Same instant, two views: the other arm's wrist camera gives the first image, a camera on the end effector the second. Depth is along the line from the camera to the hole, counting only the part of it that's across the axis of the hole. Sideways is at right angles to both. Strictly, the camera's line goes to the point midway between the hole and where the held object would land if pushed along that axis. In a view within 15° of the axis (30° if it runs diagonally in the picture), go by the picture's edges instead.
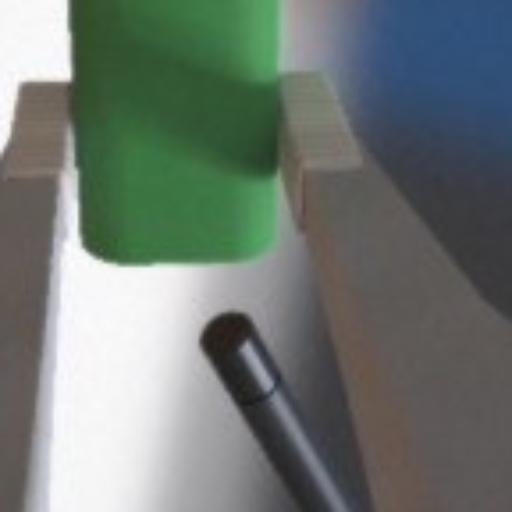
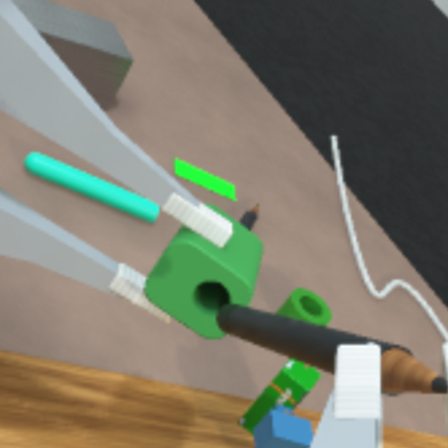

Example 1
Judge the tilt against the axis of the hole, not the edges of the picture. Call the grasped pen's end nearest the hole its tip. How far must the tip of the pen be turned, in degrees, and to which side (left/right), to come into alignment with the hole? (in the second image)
16 degrees, right
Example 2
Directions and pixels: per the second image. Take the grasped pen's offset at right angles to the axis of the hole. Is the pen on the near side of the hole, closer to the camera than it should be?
Yes
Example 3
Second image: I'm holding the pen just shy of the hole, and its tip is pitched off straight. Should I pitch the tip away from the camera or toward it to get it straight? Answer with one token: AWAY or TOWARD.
TOWARD
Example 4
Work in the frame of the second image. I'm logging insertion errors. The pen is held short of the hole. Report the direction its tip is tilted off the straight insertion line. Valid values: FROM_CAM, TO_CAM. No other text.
FROM_CAM
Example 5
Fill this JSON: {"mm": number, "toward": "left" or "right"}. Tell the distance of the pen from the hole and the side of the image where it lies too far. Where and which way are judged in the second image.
{"mm": 7.8, "toward": "right"}
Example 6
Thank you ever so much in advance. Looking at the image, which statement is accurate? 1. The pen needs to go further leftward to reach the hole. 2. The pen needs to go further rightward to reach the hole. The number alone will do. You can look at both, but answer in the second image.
1
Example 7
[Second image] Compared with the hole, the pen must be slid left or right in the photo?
Left
